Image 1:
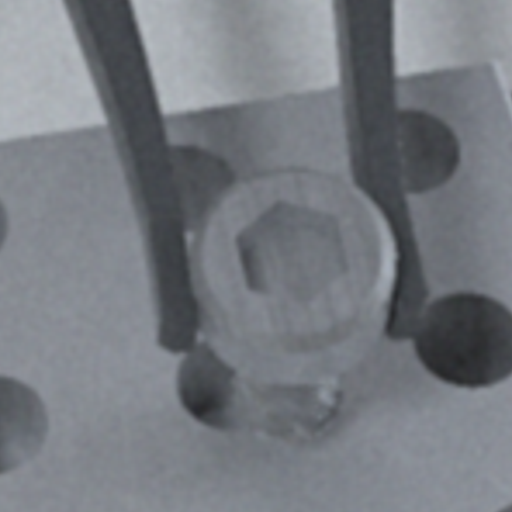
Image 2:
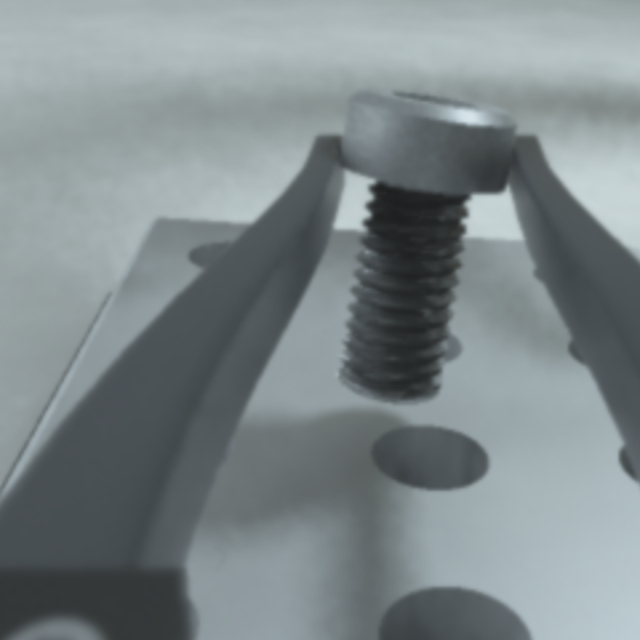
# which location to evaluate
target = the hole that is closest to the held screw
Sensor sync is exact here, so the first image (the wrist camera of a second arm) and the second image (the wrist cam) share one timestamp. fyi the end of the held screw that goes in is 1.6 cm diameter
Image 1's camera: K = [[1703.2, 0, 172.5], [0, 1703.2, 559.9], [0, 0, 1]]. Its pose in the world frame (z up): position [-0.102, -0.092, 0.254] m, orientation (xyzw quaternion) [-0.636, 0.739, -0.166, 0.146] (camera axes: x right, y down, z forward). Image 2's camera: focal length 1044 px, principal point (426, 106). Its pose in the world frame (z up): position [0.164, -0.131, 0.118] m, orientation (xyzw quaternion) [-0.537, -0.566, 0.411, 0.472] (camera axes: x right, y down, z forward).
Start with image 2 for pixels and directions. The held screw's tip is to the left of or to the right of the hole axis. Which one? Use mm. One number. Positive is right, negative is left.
-7
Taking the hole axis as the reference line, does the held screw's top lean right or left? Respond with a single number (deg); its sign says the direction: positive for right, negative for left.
+4
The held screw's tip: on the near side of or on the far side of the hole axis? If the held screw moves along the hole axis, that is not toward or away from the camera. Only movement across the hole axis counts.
far side
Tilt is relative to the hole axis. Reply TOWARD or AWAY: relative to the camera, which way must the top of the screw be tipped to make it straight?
TOWARD
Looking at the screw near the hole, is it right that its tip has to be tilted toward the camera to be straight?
No
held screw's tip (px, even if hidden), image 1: (288, 394)
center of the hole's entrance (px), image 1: (232, 381)
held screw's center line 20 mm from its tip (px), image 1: (289, 335)
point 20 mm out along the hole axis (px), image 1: (236, 305)
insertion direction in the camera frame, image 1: [0.00, 0.43, 0.90]
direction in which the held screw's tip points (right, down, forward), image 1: [0.05, 0.30, 0.95]
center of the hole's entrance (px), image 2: (430, 456)
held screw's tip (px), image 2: (388, 384)
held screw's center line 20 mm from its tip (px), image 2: (409, 254)
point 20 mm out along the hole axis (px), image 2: (443, 327)
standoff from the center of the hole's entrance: 7 mm
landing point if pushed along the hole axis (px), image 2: (385, 426)
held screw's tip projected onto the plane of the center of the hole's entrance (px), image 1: (285, 418)
